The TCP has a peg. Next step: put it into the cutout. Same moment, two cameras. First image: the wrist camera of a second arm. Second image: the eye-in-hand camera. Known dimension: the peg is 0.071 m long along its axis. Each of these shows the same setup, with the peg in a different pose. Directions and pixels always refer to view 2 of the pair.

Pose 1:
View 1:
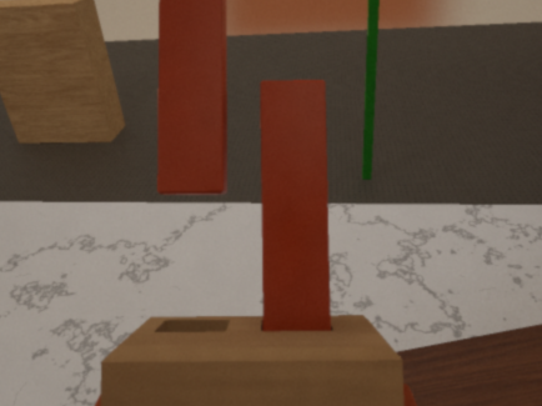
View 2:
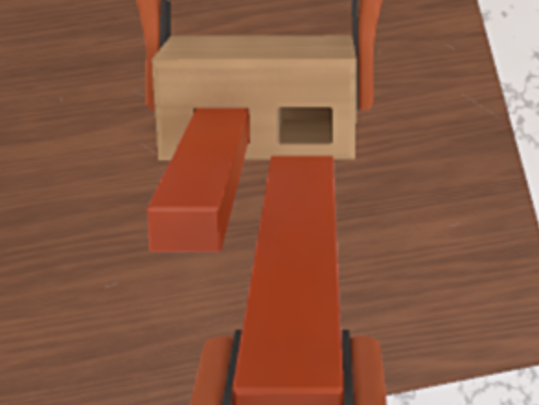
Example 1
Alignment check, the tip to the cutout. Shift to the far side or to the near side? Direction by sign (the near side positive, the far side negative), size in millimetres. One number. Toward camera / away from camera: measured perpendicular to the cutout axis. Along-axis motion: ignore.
0.0
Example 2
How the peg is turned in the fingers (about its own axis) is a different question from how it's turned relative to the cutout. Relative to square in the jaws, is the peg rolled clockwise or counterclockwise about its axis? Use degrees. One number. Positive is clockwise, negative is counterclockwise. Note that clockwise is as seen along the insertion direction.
0
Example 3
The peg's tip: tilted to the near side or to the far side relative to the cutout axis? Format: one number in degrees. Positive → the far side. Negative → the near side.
0
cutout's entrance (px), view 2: (305,125)
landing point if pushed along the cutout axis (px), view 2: (305,125)

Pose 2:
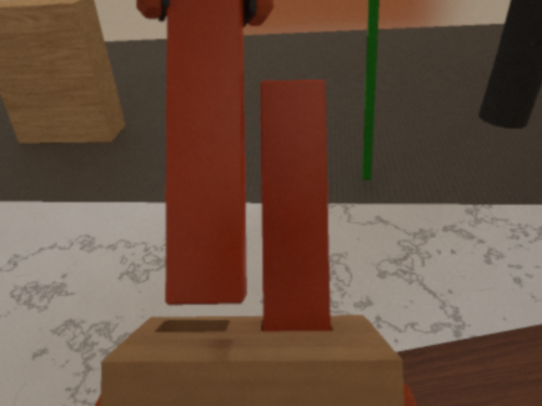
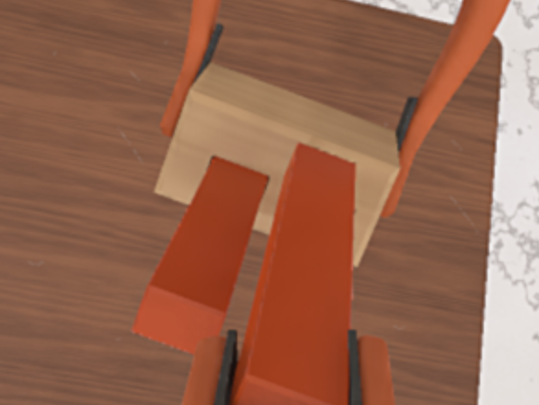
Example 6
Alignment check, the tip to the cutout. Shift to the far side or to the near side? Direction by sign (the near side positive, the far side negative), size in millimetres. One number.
-15.9
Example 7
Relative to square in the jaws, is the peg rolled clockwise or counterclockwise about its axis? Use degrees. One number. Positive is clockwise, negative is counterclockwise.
+21
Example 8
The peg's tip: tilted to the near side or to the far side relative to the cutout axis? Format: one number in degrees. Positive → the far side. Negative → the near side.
-3
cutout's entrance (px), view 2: (320,216)
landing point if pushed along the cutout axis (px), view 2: (321,155)

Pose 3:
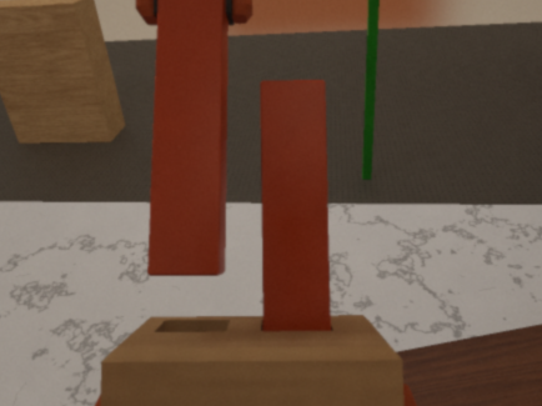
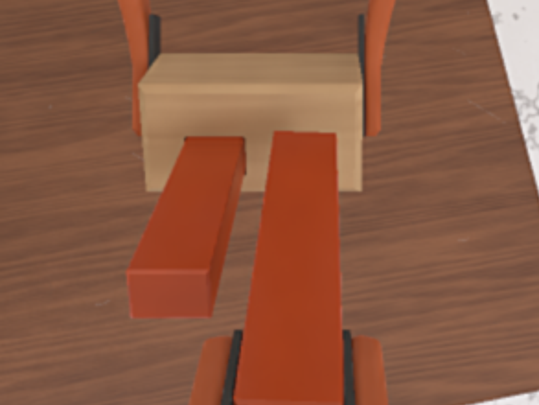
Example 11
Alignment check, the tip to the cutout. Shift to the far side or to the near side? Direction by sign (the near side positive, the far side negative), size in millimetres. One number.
-7.6
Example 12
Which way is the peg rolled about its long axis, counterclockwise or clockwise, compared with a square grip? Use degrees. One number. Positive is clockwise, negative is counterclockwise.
+2
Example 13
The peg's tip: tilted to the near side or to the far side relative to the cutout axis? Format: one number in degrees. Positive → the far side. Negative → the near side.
-5
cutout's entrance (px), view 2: (306,156)
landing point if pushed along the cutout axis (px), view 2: (305,127)
